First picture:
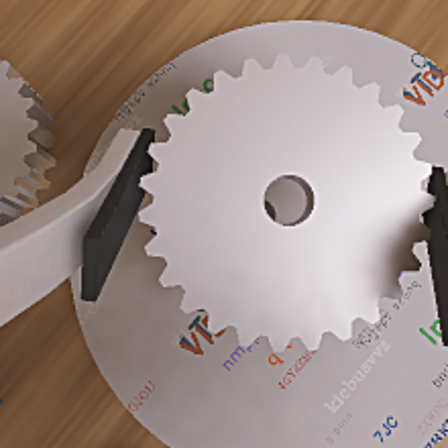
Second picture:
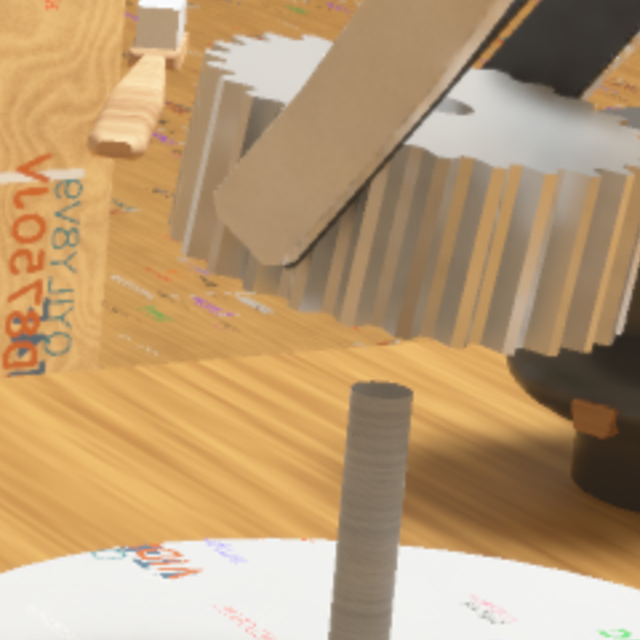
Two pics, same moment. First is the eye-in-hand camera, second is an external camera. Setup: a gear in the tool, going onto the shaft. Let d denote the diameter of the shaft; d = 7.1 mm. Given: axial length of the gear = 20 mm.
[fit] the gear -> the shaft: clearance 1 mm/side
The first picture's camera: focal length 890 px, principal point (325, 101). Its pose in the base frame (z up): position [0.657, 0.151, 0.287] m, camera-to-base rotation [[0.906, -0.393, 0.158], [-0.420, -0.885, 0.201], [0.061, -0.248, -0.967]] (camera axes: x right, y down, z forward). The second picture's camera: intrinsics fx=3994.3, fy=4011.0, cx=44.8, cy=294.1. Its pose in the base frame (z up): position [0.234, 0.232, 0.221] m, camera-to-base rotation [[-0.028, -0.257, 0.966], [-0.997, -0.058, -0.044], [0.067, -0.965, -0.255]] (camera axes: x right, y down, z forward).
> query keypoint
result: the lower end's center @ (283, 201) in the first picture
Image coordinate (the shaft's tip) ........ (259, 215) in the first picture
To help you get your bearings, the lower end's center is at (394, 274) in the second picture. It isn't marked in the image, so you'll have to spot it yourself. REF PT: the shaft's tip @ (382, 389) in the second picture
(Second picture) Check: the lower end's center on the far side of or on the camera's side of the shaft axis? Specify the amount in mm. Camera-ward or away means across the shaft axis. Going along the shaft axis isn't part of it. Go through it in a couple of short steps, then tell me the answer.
Lower end at (394, 274), shaft at (382, 389)
Gap along the axis ≈ 12.1 mm
Pushed straight on, it lands at (385, 377)
Its miss has a component of 12.5 px away from the camera
Scale that way ≈ 2.4 px/mm
Offset = 12.5 / 2.4 = 5.2 mm
Final answer: Far side, 5.2 mm

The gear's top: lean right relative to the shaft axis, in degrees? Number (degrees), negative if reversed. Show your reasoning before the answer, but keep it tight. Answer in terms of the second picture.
Lower end at (394, 274)
10 mm back along its center line: (414, 190)
If it were straight, that would be at (402, 188)
The difference has a component of 11.9 px right
At about 8.94 px/mm, that's 11.9 / 8.94 = 1.3 mm
Its top leans asin(1.3 / 10) = 7° that way, so its lower end points left
Final answer: 7

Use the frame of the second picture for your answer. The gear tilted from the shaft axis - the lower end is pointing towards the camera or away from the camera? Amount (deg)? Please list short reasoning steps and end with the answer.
If it were straight, the gear would be seen about 76° from end-on
It's seen about 76° from end-on
Its top leans 76 - 76 = 0°
Final answer: 0 deg
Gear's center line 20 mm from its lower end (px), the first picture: (289, 200)
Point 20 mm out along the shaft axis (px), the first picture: (257, 202)
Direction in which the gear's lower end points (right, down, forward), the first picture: [-0.09, 0.12, 0.99]
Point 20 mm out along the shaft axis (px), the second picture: (398, 216)
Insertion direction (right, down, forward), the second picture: [-0.07, 0.96, 0.25]
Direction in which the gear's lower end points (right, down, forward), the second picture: [-0.20, 0.94, 0.27]
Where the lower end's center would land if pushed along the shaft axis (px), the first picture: (283, 209)
